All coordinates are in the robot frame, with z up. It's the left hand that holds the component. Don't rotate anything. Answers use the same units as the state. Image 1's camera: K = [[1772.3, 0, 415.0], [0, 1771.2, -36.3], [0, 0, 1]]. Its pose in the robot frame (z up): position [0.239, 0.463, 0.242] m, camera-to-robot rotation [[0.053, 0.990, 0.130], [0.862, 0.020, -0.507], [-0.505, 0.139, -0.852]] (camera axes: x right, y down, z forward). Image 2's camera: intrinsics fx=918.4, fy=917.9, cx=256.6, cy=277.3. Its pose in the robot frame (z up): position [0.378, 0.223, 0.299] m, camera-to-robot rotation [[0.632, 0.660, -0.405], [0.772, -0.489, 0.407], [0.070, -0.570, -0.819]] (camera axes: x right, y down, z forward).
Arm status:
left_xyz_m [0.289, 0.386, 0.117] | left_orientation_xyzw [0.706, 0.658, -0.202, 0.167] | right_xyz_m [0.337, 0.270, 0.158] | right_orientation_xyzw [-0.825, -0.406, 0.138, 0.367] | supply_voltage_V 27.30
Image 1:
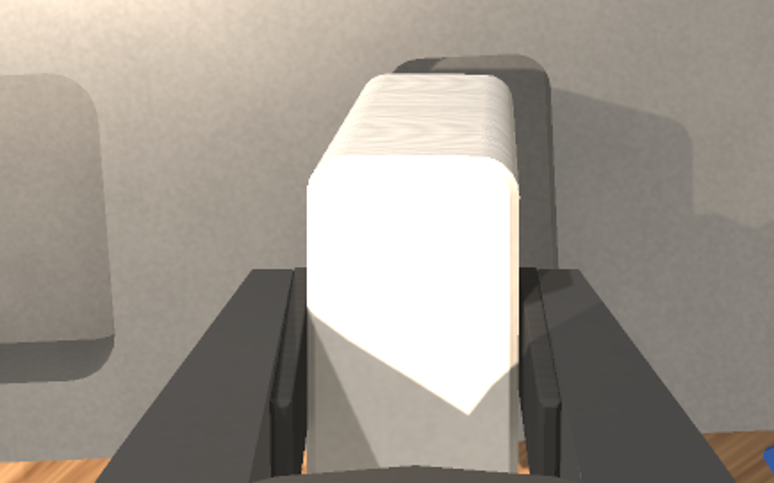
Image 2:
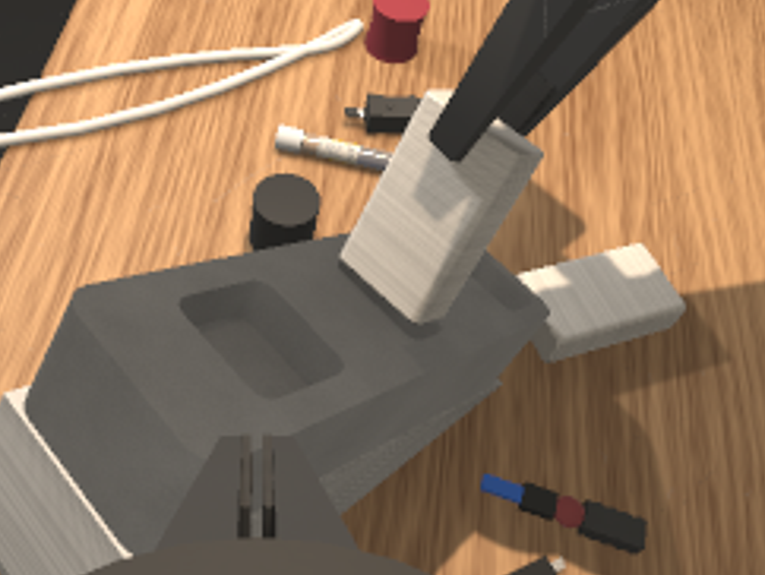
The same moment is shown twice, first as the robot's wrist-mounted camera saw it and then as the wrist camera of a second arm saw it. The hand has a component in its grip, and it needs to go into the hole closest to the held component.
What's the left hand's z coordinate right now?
0.117 m
